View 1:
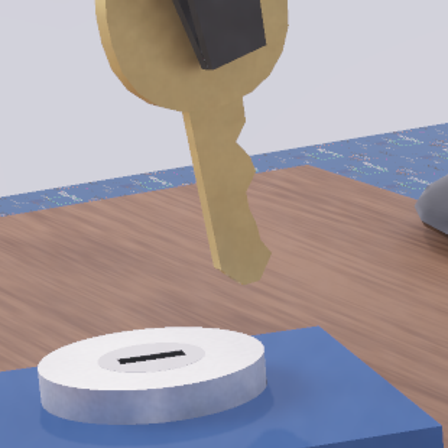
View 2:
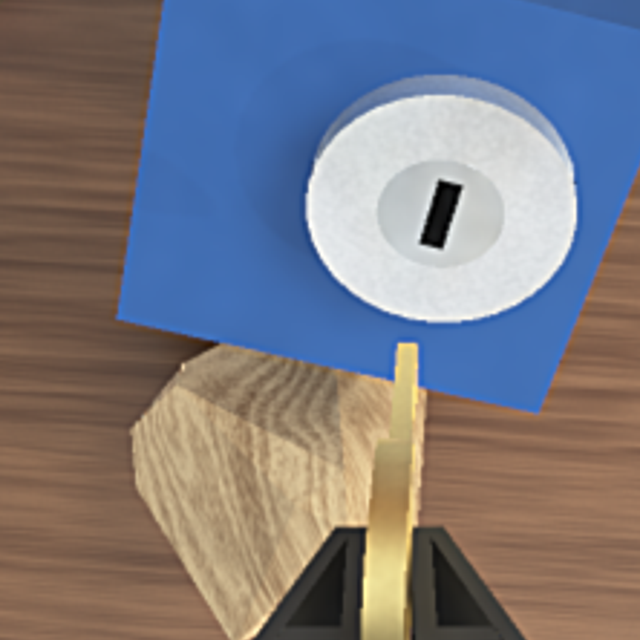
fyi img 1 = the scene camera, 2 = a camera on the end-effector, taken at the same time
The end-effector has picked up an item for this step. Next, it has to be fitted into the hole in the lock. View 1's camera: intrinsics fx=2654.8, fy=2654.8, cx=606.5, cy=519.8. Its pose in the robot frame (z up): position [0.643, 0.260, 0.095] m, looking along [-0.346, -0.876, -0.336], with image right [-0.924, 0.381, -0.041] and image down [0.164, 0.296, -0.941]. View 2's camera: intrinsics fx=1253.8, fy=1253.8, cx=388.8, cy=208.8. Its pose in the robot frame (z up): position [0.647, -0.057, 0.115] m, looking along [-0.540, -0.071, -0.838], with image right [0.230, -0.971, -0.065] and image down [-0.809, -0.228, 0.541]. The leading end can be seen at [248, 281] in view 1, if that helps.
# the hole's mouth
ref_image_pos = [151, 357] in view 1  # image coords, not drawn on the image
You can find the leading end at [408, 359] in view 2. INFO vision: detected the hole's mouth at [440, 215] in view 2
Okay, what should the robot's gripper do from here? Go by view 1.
Tilt the item's tail end 6° right and 2° away from the camera, pivoting on its leading end. Roll it 13° clockwise, as seen from its tail end. Move the item 13.5 mm left and 3.3 mm towards the camera. Then slide it straight in.
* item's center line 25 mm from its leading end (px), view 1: [211, 96]
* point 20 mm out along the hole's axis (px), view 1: [136, 207]
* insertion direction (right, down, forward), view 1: [0.04, 0.94, 0.34]
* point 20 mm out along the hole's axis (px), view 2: [434, 329]
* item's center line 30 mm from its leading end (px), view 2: [393, 547]
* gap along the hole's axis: 8.3 mm
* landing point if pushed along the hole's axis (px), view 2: [411, 312]
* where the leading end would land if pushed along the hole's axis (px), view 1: [253, 342]
